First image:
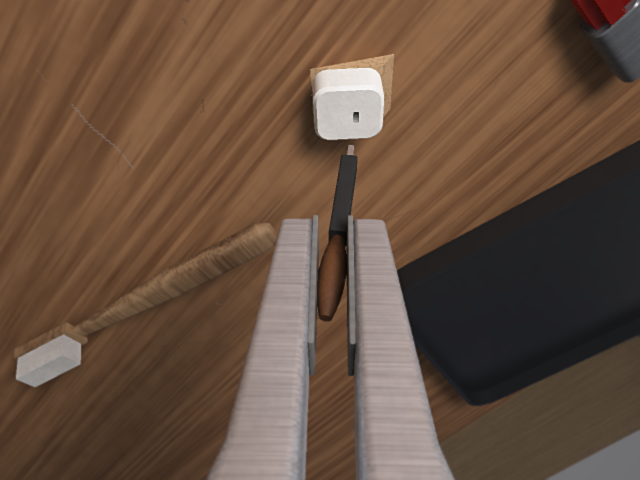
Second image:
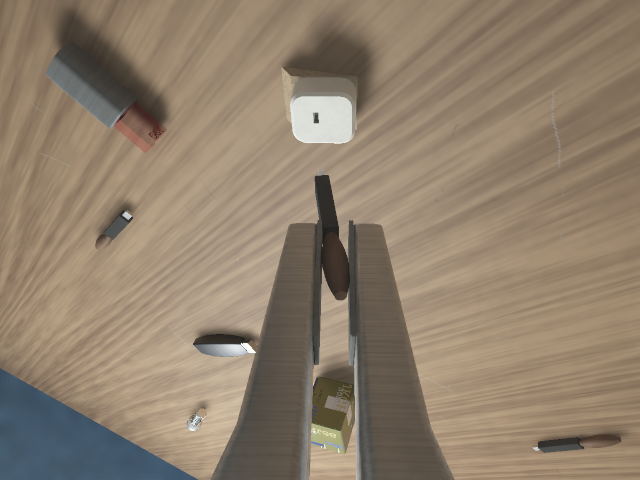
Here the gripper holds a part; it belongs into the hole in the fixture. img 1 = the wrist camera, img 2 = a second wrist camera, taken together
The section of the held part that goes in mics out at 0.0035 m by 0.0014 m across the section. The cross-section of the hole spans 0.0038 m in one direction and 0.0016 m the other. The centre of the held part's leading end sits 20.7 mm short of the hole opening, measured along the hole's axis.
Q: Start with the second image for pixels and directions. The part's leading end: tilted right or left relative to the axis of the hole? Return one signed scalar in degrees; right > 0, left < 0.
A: -9
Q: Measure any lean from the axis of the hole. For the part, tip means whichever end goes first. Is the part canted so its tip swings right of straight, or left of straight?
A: Left
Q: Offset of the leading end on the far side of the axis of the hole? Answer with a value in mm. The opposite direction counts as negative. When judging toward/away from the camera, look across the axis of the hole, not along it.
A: 5
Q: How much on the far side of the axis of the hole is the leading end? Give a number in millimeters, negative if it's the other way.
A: 5
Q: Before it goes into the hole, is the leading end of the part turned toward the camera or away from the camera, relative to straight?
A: away
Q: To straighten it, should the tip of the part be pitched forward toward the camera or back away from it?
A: The tip should be pitched forward toward the camera.
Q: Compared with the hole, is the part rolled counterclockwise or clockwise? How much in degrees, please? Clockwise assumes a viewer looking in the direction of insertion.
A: Clockwise, 2°
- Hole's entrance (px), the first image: (356,117)
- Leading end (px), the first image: (351,149)
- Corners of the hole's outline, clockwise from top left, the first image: (353,112), (359,111), (358,122), (353,123)
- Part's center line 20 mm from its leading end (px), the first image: (341,211)
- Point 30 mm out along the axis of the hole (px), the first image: (364,190)
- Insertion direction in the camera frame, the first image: [-0.03, -0.75, 0.66]
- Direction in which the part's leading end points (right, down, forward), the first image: [0.14, -0.82, 0.56]
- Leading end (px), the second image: (320,175)
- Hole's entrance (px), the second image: (316,118)
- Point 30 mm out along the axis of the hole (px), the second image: (306,181)
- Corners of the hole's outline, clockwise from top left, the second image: (313,112), (318,112), (318,123), (313,123)
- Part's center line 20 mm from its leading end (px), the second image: (327,217)
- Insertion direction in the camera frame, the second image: [0.07, -0.73, 0.68]
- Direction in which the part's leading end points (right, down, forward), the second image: [-0.10, -0.65, 0.75]
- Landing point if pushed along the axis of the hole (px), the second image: (325,133)
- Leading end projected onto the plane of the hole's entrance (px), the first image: (346,101)
